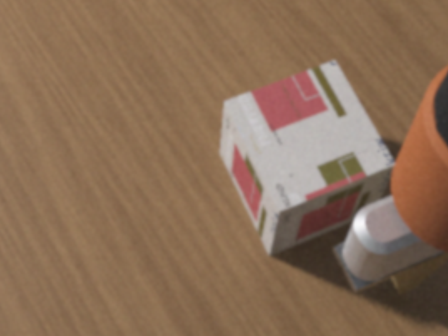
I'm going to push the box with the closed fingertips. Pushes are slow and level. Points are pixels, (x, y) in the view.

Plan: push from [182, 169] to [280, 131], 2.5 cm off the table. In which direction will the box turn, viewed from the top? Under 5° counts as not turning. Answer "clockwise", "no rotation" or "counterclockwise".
clockwise
